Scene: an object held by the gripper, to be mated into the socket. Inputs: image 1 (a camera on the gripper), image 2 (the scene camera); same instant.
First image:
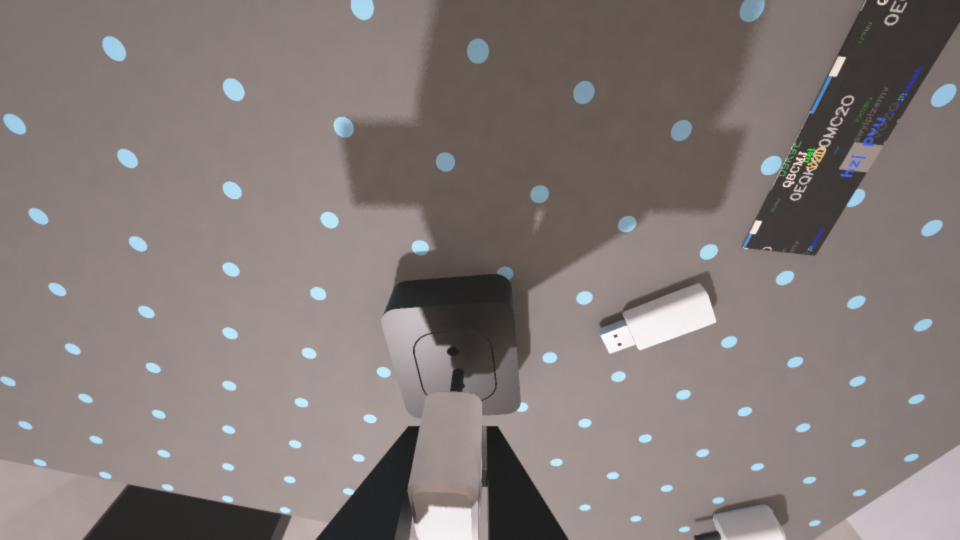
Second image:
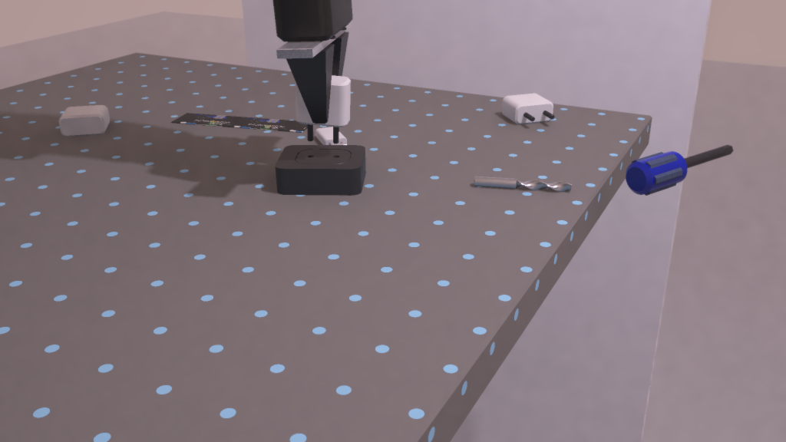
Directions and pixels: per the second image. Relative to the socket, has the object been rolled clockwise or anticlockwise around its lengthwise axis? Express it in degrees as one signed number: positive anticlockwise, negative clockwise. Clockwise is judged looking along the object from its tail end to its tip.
-6
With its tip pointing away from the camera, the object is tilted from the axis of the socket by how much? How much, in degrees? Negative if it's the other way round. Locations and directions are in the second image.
+2
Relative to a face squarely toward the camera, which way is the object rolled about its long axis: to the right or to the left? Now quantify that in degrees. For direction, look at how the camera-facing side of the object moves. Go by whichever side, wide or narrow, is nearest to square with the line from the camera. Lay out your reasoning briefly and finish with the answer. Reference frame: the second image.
Across its tip, its midline runs from [307, 140] to [338, 143]
Square to the camera, that would run from [307, 141] to [339, 141]
So it's rolled about 14° to the left
=> left, 14 degrees
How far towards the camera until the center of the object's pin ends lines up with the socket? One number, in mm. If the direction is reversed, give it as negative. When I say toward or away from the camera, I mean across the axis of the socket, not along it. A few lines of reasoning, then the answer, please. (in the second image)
The second image: tip at [323, 141], socket at [323, 156]
The first image: tip at [459, 388], socket at [456, 369]
Let g be the gap along the axis, d the offset away from the second image's camera, and s the offset to the right in the second image
s ≈ 0.3 mm
In the second image it looks 10.6 mm out along the axis: 0.94 g + 0.34 d = 10.6
In the first image it looks 2.0 mm across the axis (right is positive): 0.94 d + 0.35 s = 2.0
Solving: g = 10.5 mm, d = 2.0 mm
=> +2.0
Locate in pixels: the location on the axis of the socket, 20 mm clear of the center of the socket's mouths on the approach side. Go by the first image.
[452, 408]
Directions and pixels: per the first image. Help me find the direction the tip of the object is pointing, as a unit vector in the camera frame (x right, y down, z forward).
[0.05, -0.55, 0.83]
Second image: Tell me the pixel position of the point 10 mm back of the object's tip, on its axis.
[323, 128]
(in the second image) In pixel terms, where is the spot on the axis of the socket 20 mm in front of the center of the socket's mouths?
[322, 130]
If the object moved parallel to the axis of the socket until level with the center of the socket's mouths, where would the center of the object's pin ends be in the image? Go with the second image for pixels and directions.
[323, 155]
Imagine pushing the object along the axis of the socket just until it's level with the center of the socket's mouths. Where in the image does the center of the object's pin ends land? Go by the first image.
[461, 368]
